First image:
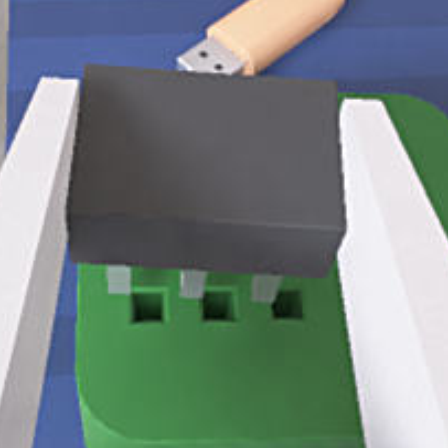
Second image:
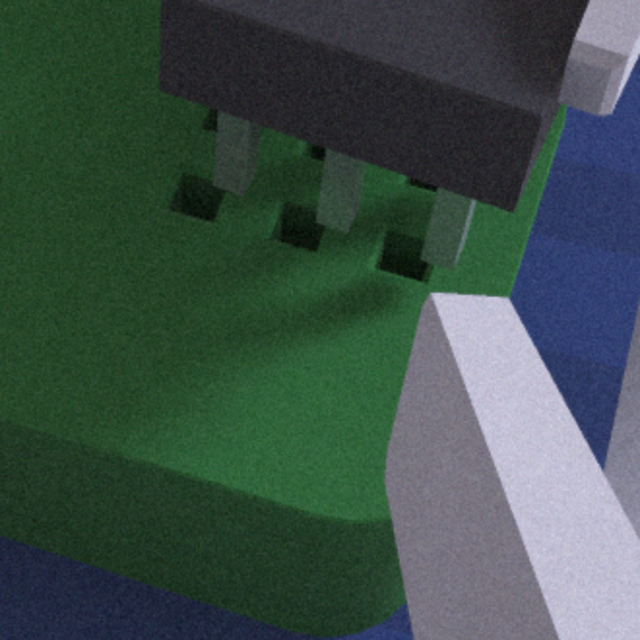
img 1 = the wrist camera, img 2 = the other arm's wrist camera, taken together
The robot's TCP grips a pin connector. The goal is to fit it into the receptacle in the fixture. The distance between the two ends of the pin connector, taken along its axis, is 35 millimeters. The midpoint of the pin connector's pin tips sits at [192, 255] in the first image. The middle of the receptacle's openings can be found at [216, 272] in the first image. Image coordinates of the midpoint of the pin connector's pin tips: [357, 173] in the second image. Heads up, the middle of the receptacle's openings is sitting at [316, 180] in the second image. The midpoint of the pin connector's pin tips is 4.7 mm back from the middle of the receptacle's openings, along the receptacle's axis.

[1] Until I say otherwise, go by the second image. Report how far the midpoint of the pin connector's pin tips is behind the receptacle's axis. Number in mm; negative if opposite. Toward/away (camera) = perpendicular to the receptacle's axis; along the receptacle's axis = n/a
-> -2
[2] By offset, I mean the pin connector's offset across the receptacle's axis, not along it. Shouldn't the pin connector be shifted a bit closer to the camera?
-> No
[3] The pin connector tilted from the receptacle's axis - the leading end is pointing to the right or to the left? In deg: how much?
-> 0.0°
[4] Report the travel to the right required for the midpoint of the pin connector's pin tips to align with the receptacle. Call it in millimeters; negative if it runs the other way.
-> -4
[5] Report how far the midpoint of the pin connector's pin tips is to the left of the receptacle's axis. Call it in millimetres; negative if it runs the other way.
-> -4
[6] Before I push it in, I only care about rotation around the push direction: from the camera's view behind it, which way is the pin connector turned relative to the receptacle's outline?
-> Clockwise
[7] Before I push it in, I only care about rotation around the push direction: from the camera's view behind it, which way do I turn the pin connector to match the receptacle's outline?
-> Counterclockwise
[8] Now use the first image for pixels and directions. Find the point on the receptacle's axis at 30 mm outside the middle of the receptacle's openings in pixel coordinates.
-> [235, 182]
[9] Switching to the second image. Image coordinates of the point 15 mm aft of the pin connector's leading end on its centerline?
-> [372, 87]
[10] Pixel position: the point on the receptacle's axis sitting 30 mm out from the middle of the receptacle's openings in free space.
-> [342, 2]
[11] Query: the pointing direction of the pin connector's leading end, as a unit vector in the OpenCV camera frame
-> [0.05, 0.46, 0.89]
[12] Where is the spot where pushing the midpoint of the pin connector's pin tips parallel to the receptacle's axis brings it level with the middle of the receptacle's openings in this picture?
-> [352, 198]
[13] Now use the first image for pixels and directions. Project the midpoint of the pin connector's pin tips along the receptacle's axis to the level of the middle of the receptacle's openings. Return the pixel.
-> [190, 267]
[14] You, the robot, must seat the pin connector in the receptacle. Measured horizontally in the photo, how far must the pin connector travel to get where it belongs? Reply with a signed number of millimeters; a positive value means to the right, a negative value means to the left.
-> +5 mm
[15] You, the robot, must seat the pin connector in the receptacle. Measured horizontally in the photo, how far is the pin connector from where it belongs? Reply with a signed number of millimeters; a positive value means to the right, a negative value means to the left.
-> -5 mm
